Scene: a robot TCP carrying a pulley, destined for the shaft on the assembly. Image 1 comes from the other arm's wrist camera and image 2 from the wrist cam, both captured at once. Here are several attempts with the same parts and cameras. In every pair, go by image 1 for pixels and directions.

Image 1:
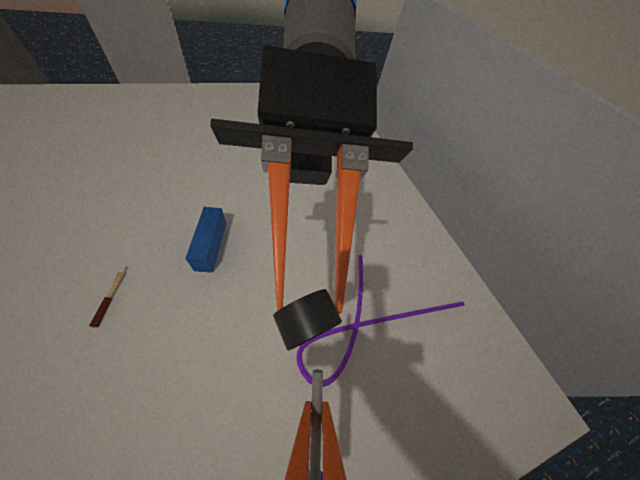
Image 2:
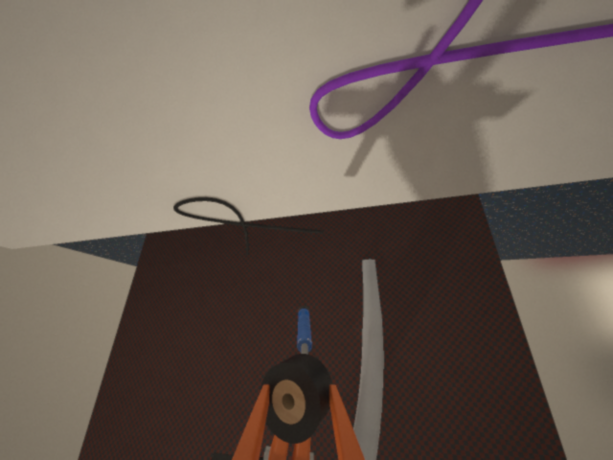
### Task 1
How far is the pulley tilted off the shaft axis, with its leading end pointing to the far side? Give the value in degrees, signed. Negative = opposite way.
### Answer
-11
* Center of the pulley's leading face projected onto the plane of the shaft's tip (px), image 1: (314, 364)
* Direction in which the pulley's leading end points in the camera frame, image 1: [0.44, 0.84, -0.31]
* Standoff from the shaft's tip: 0.0145 m

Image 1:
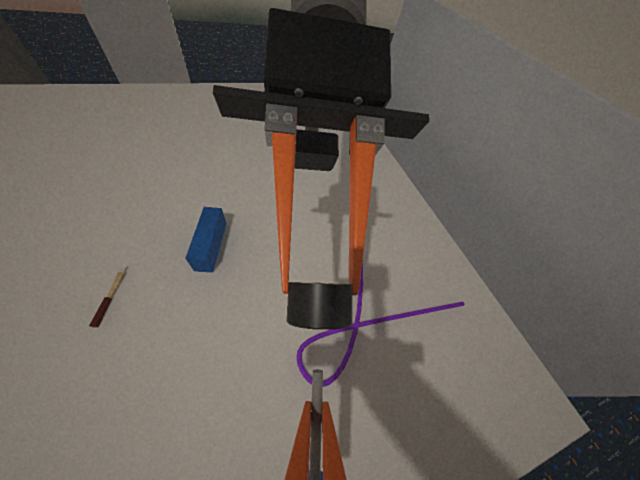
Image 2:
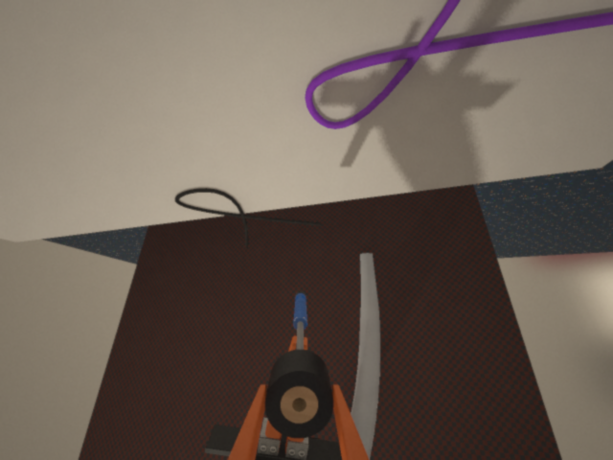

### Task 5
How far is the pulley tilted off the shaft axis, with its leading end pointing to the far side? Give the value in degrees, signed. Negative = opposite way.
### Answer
0
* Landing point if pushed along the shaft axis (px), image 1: (317, 371)
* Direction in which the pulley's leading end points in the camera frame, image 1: [-0.03, 0.99, -0.16]
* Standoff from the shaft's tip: 0.0235 m

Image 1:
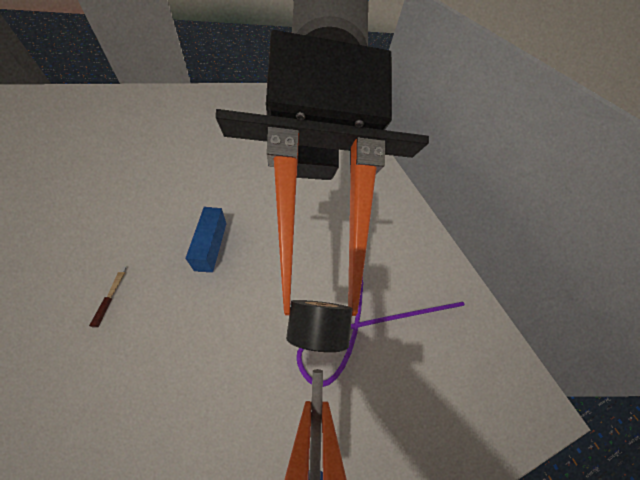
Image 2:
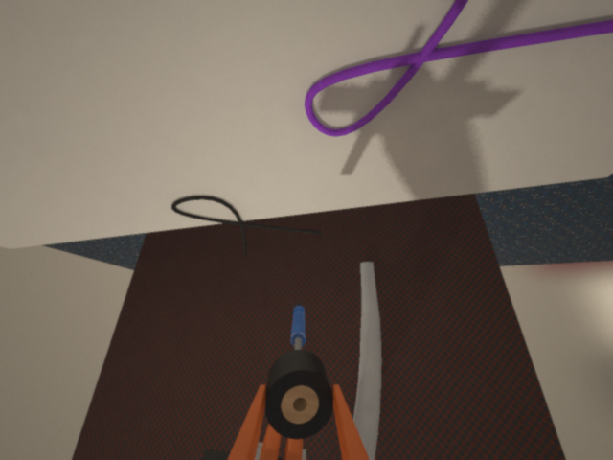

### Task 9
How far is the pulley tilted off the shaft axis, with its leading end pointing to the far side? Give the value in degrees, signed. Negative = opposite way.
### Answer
-1
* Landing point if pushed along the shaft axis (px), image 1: (316, 366)
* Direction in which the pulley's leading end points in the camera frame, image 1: [-0.12, 0.98, -0.17]
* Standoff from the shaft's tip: 0.0120 m

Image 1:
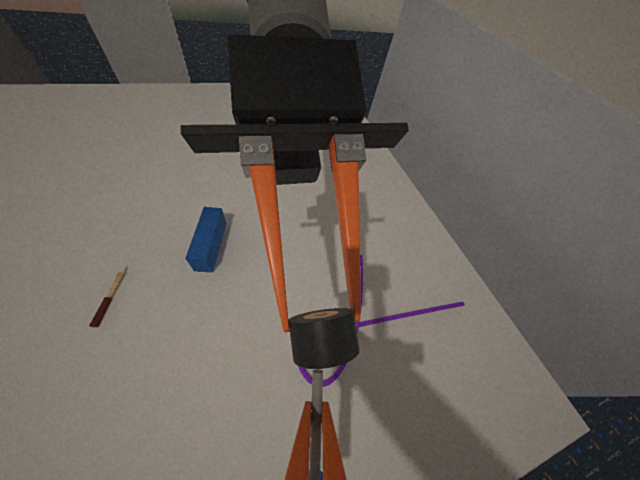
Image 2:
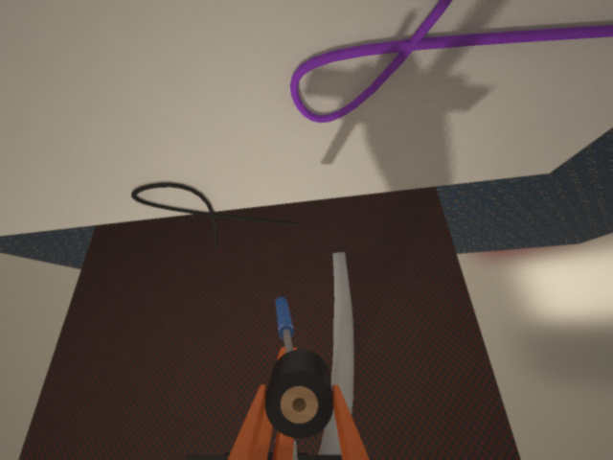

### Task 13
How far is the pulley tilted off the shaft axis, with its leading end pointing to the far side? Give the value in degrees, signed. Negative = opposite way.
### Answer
2
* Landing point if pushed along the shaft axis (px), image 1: (326, 371)
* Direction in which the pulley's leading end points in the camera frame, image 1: [0.14, 0.98, -0.13]
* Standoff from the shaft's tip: 0.0076 m

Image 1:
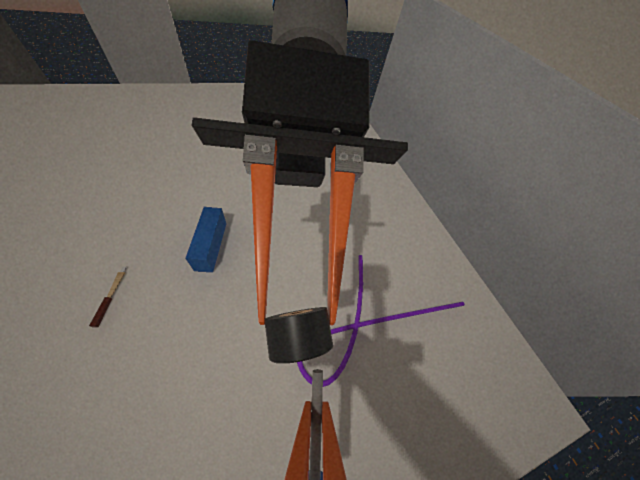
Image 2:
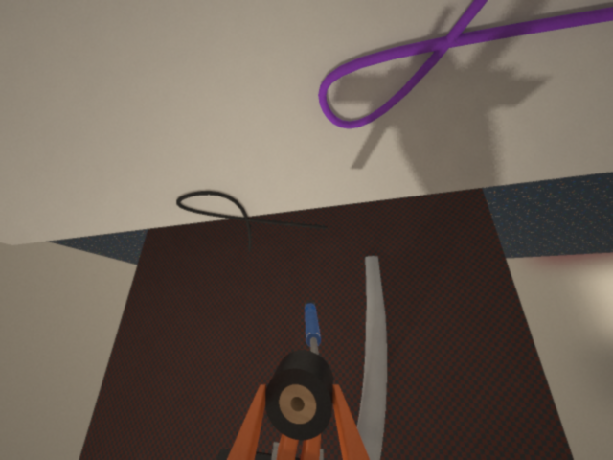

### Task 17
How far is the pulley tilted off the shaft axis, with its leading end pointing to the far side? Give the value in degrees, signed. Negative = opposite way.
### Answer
-3
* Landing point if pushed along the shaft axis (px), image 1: (301, 367)
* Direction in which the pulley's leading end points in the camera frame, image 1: [0.17, 0.97, -0.20]
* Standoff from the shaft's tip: 0.0074 m
